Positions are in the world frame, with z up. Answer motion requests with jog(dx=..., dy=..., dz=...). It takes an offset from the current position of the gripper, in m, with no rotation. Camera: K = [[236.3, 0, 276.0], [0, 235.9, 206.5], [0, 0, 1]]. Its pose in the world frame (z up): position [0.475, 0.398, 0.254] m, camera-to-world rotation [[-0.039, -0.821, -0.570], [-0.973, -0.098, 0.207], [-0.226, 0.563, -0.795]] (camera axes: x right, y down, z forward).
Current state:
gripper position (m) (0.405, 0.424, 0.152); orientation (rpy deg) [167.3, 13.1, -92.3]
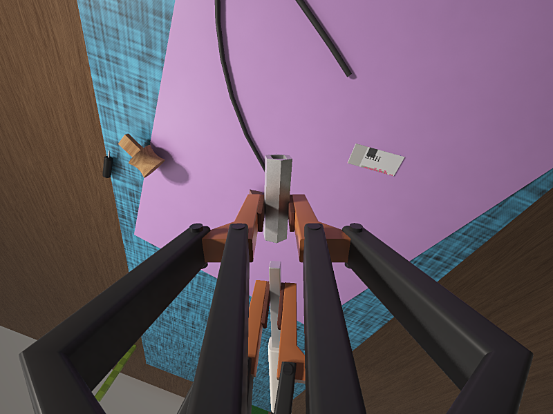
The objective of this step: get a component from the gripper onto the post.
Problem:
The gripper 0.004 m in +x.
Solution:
jog(dx=0.004, dy=0.000, dz=0.000)
